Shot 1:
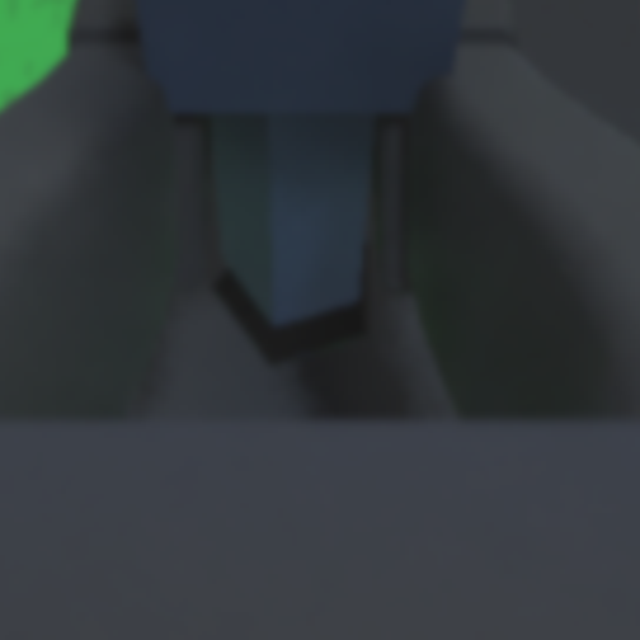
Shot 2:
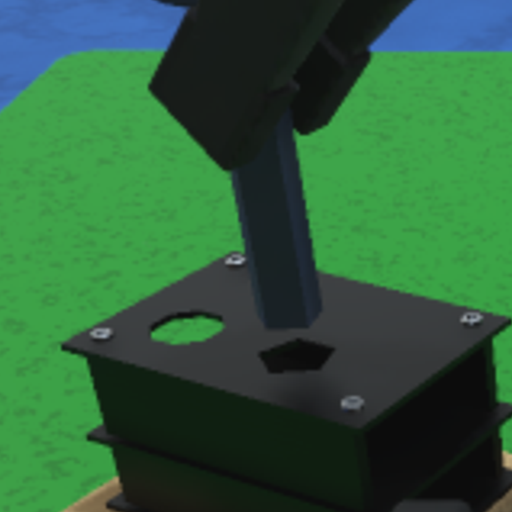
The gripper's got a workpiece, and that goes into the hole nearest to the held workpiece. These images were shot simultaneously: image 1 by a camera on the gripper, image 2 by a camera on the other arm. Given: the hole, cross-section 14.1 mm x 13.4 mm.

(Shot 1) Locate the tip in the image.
(297, 258)
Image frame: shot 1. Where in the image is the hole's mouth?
(297, 285)
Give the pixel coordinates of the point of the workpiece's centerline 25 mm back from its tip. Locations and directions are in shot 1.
(298, 157)
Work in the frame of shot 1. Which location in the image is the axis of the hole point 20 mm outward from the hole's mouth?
(297, 213)
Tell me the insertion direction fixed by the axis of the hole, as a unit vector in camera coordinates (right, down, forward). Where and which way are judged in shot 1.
[0.00, 0.36, 0.93]
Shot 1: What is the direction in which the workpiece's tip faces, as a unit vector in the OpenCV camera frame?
[0.00, 0.36, 0.93]
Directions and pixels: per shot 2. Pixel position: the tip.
(289, 316)
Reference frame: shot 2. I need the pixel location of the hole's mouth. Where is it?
(296, 356)
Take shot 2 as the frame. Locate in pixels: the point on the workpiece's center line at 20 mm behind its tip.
(271, 213)
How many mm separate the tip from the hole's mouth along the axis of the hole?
8.1 mm
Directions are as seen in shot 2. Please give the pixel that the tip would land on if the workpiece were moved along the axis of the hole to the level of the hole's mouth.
(296, 356)
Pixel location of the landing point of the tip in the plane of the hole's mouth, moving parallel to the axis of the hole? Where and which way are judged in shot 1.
(297, 285)
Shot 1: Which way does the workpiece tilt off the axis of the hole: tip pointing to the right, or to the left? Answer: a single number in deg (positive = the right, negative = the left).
0
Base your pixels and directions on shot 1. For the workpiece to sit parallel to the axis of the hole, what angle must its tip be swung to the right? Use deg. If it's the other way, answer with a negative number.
0
